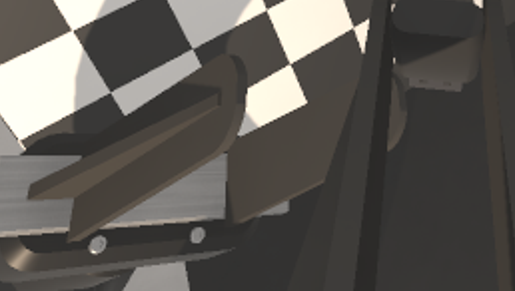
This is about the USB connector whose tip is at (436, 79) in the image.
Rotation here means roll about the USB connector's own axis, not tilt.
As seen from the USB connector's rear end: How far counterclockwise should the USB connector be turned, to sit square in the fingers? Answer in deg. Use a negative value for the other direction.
5
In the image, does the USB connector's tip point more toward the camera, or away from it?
away
